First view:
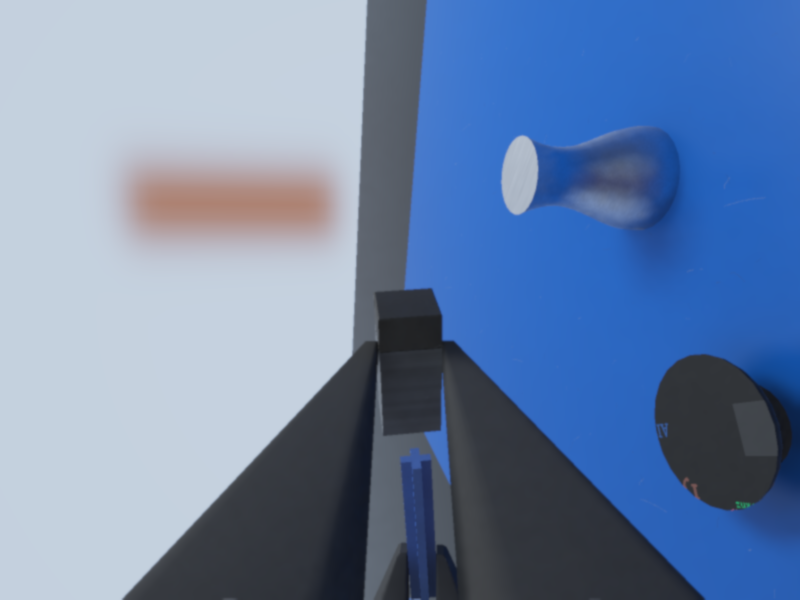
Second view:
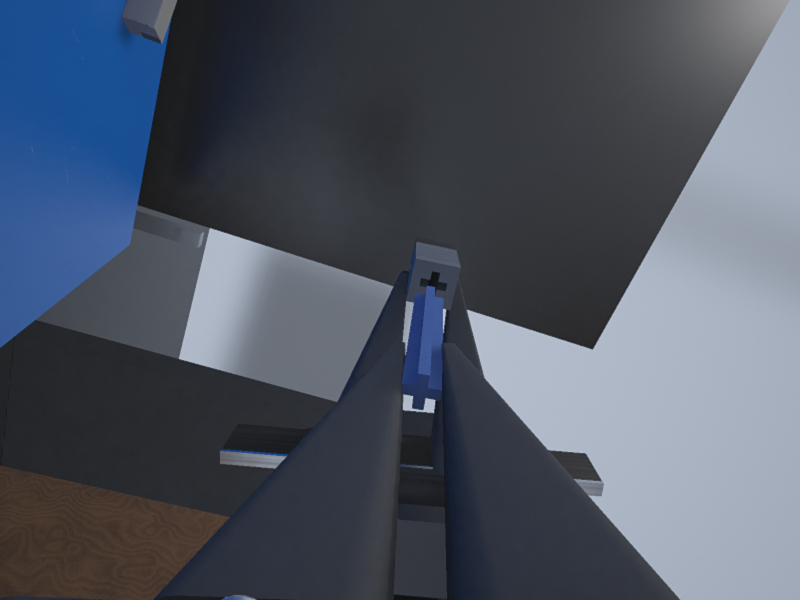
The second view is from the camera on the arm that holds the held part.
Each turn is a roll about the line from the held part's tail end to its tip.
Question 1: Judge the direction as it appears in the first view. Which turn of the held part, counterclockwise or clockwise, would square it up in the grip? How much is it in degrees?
clockwise, 9 degrees

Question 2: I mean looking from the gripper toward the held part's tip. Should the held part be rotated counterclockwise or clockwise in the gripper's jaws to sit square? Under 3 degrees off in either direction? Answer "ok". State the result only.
counterclockwise
